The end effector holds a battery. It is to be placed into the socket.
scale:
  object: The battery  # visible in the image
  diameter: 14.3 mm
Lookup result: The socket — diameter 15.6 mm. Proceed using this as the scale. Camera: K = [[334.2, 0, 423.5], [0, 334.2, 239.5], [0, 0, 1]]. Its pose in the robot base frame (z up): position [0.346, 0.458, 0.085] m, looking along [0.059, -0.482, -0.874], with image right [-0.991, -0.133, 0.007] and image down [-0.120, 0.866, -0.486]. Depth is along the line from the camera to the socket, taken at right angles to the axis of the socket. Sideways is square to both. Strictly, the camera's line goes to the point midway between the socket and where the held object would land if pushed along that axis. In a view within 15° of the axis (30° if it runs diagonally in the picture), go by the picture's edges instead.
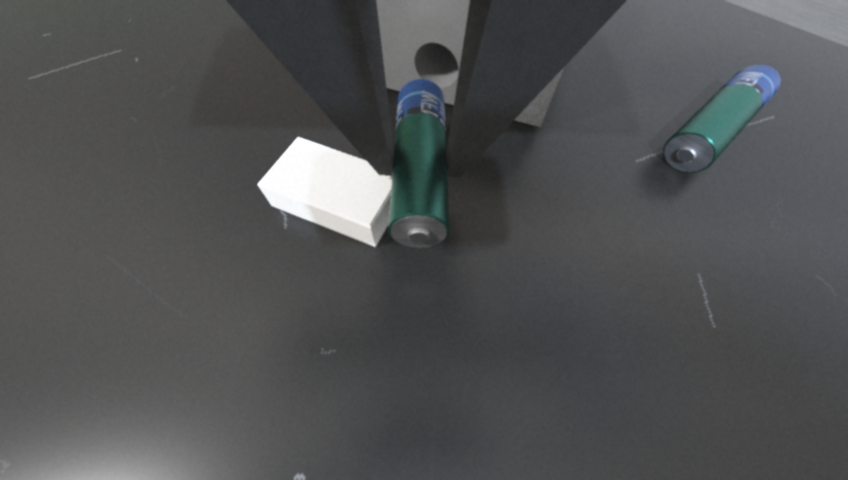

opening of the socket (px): (436, 66)
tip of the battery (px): (421, 100)
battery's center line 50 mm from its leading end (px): (418, 233)
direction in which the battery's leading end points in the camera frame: [0.01, -0.84, 0.54]
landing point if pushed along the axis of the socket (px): (439, 67)
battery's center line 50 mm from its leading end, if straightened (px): (348, 229)

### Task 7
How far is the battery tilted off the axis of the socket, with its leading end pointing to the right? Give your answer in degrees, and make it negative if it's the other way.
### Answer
-16

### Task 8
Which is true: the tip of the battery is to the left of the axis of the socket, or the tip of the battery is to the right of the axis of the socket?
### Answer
right

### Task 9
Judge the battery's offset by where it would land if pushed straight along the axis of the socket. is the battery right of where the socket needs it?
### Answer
yes

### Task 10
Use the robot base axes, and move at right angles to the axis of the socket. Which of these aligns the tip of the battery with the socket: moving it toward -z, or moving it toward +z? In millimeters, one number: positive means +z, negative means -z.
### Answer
0.1

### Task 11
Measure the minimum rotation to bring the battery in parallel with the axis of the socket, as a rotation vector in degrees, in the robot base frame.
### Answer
[-4, 1, -20]

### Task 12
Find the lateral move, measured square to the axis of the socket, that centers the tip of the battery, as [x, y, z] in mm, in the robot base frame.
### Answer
[1.2, -0.3, 0.1]

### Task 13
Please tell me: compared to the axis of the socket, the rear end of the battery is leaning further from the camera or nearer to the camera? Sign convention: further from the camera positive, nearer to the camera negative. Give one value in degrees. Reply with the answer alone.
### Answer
-12

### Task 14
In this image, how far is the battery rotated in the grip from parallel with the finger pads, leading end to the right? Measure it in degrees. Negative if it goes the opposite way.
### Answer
0
